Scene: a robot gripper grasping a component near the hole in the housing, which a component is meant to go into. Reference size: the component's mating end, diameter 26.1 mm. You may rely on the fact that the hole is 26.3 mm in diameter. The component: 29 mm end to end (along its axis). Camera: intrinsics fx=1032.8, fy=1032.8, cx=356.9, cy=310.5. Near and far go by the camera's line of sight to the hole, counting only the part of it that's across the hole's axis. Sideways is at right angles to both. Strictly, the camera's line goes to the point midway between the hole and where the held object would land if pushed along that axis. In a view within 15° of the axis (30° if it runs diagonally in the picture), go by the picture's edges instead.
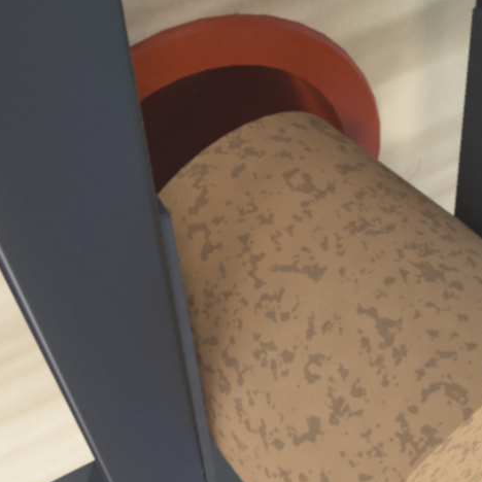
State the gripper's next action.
Tilt the component's rear end 8° to the left and 16° nearer to the camera, pivoting on its leading end. Shift the component 0.0011 m further from the camera. Then guide it straight in.
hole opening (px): [215, 199]
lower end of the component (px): [233, 223]
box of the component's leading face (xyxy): [118, 111, 336, 323]
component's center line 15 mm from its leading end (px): [349, 344]
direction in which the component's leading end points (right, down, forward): [-0.65, -0.67, 0.35]
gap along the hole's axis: 0.0048 m
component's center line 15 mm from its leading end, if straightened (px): [315, 339]
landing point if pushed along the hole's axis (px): [211, 191]
